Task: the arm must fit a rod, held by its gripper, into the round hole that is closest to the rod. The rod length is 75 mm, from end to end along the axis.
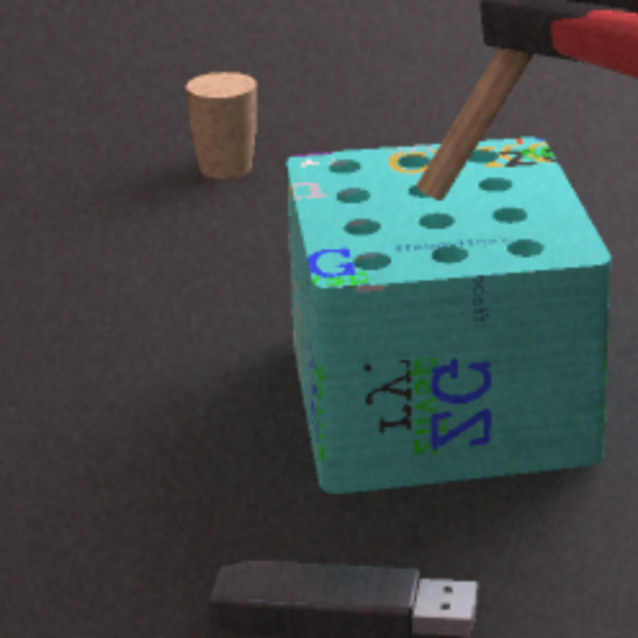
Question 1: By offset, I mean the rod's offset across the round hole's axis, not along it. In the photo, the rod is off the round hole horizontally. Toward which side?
The left side
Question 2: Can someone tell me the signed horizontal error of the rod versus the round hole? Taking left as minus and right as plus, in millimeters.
-4 mm
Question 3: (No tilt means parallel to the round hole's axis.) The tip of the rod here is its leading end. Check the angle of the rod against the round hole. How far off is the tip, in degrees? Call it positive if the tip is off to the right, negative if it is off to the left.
-30°
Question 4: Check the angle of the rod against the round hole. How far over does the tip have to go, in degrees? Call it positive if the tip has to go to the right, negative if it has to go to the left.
+30°
